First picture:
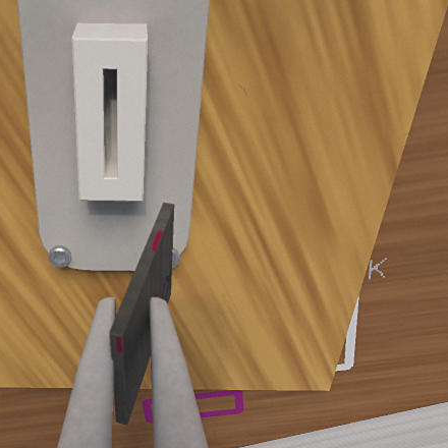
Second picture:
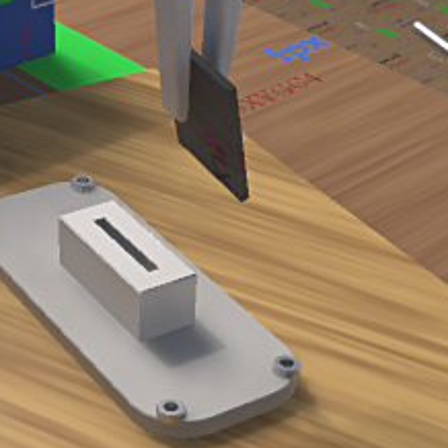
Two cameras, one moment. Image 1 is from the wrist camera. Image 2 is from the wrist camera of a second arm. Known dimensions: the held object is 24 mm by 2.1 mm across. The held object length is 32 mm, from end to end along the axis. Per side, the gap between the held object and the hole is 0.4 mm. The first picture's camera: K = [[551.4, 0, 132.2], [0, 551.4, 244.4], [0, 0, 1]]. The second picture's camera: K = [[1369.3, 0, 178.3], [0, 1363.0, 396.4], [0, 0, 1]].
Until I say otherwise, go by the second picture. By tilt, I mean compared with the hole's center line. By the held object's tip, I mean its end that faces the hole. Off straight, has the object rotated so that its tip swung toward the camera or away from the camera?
Away from the camera
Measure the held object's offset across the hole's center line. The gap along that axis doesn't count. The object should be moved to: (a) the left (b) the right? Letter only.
a
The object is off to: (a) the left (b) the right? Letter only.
b
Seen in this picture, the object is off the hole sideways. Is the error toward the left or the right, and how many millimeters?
Toward the right, 18.9 mm
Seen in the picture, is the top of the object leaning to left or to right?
left
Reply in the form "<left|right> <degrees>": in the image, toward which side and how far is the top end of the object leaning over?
left 9
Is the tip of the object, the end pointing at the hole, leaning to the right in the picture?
Yes
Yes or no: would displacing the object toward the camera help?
No
